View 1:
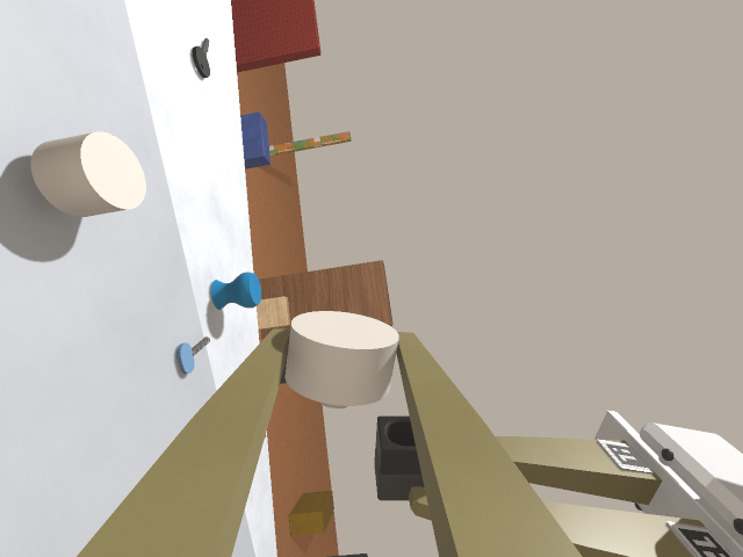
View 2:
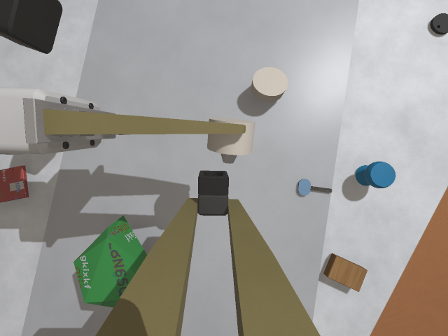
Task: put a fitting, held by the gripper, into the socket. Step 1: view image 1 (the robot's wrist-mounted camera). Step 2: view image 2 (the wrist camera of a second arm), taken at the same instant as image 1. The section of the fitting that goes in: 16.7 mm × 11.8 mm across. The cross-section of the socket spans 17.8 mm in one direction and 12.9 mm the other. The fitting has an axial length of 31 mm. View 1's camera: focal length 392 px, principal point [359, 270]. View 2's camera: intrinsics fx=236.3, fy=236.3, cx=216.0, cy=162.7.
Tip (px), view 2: [228, 161]
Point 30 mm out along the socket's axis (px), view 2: [214, 125]
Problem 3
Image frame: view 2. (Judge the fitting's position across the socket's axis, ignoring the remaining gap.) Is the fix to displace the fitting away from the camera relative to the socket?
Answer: No
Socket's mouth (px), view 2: [213, 173]
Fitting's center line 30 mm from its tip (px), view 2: [231, 121]
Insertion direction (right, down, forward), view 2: [-0.02, 0.99, 0.13]
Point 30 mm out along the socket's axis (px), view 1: [417, 359]
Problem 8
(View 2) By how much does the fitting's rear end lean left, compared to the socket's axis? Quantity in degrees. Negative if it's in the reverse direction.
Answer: -4
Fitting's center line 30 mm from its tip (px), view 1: [345, 330]
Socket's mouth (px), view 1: [410, 431]
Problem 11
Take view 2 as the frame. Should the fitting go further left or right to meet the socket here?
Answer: left
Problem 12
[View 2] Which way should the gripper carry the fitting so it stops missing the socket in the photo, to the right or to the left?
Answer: It should carry it to the left.
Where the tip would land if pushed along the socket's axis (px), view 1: [334, 411]
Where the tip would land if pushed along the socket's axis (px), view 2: [227, 167]
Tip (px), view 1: [334, 402]
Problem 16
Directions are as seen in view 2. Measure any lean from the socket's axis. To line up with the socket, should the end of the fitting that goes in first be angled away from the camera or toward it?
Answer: toward
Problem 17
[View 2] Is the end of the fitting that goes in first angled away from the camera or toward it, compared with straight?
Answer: away
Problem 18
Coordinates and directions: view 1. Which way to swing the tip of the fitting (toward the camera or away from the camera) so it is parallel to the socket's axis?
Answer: Away
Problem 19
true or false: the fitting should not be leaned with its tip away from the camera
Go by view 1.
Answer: false
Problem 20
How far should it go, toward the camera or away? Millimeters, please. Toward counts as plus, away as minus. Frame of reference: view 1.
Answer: +8.0 mm
